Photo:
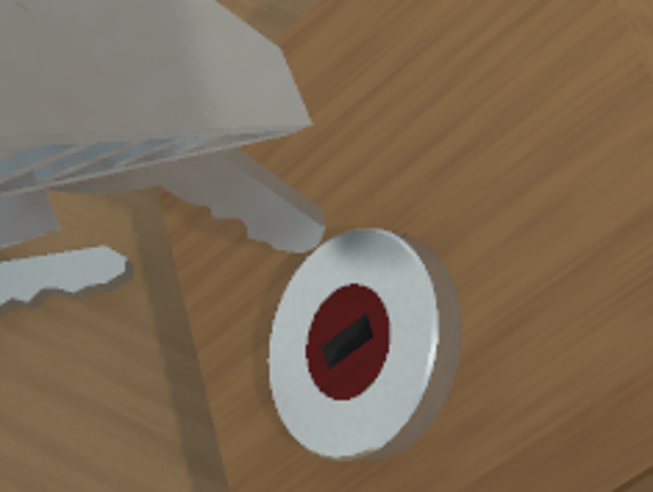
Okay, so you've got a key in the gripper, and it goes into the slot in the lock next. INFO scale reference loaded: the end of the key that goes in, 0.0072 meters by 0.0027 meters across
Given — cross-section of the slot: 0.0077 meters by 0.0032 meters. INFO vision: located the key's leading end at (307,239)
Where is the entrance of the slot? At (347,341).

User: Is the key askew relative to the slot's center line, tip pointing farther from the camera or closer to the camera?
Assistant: Farther

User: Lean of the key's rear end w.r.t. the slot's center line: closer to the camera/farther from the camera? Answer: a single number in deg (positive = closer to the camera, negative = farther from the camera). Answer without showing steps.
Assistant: 15.8

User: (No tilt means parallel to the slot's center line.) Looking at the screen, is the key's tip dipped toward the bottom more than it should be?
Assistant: Yes

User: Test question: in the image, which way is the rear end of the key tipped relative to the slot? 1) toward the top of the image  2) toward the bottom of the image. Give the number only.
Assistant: 1

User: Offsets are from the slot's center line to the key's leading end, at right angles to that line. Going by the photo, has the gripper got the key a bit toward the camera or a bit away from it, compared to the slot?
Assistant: A bit away from the camera, 7.4 mm.

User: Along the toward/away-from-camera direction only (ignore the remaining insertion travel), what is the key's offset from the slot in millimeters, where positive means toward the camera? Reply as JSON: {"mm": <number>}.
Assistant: {"mm": -7.4}
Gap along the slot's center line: 2.3 mm
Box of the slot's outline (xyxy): [321, 312, 374, 370]

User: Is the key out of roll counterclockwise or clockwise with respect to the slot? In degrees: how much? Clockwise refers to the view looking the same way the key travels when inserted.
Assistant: Clockwise, 3.8 degrees
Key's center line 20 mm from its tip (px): (205,170)
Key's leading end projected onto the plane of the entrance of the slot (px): (323,242)

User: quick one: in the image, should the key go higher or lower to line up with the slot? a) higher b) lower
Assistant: b

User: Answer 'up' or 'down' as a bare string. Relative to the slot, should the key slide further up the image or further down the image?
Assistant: down
